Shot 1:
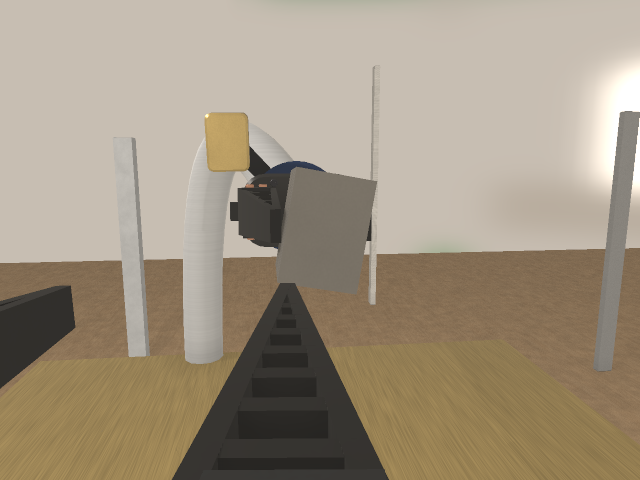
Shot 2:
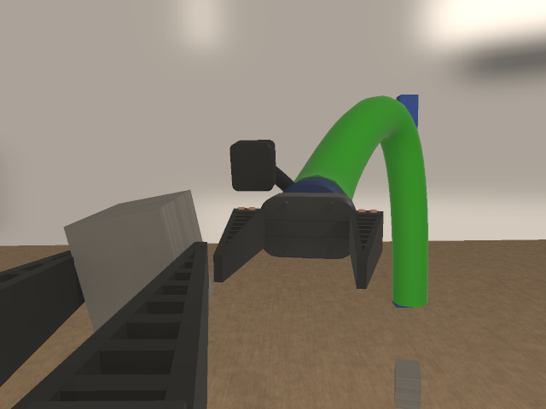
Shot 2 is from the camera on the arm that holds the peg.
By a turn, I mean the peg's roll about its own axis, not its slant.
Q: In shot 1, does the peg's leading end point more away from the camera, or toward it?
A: Toward

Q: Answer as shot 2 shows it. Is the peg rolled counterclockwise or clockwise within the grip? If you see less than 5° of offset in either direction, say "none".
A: Counterclockwise

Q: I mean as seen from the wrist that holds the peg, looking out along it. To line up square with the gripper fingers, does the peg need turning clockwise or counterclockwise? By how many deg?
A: 10° clockwise
